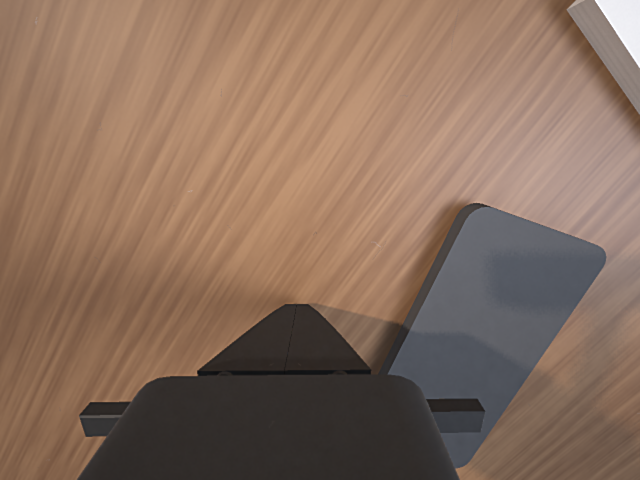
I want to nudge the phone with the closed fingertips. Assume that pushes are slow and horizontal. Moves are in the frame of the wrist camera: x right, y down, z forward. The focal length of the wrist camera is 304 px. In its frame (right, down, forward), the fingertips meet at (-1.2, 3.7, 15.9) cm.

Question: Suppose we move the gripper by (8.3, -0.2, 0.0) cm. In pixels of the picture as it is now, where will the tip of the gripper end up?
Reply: (455, 305)

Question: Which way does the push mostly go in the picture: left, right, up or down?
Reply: right

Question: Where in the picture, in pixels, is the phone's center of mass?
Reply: (464, 353)

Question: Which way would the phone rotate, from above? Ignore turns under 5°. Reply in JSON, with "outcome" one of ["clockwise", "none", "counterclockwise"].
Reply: {"outcome": "clockwise"}
